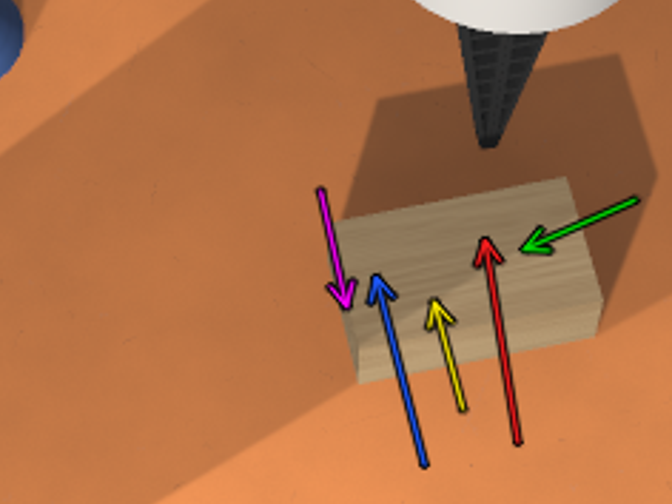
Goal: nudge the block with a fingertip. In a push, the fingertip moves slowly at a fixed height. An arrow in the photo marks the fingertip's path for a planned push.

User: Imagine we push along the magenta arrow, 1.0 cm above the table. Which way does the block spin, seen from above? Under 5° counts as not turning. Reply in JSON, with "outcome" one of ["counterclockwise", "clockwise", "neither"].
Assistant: {"outcome": "counterclockwise"}
